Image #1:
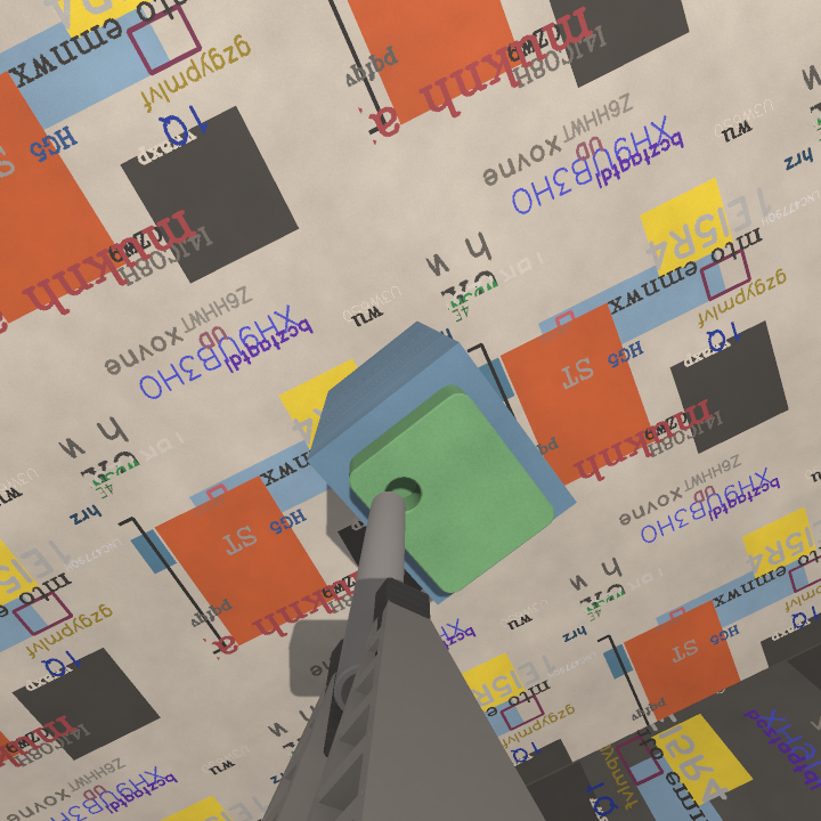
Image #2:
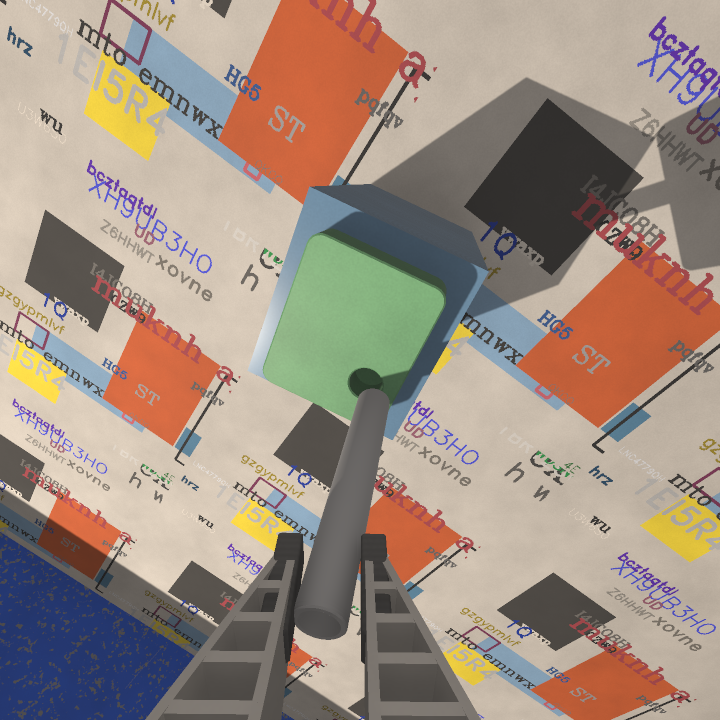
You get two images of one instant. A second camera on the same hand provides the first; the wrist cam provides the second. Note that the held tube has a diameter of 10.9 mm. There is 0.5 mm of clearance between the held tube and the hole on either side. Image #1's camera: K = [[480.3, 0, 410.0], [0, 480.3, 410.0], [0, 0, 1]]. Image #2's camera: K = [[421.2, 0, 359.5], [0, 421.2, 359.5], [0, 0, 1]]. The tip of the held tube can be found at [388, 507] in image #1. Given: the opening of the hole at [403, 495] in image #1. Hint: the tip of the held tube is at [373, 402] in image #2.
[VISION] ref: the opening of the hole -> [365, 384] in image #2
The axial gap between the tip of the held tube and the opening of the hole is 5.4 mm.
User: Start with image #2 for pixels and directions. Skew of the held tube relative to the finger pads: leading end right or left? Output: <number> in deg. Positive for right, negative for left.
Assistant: +10

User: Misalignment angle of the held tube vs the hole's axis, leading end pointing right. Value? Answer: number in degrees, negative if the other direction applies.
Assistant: -3

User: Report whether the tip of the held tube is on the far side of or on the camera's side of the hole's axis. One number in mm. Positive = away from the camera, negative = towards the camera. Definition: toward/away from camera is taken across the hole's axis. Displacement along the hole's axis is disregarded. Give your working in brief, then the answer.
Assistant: Image #2: leading end at [373, 402], hole at [365, 384]
Image #1: leading end at [388, 507], hole at [403, 495]
Let g be the gap along the axis, d the offset away from image #2's camera, and s the offset to the right in image #2
s ≈ 4.8 mm
In image #2 it looks 4.5 mm out along the axis: 0.47 g + 0.88 d - 0.03 s = 4.5
In image #1 it looks 2.6 mm out along the axis: 0.41 g - 0.77 d + 0.48 s = 2.6
Solving: g = 5.3 mm, d = 2.4 mm
Answer: +2.4
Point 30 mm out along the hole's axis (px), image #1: [413, 542]
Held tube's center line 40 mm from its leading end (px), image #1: [380, 578]
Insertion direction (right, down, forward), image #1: [-0.10, -0.24, 0.97]
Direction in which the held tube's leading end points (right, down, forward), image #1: [0.00, -0.21, 0.98]
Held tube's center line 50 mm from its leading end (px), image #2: [344, 522]
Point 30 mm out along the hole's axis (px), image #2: [346, 430]
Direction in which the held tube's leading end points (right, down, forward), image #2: [0.17, -0.48, 0.86]
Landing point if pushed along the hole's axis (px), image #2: [376, 394]
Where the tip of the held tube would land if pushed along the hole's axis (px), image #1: [387, 500]
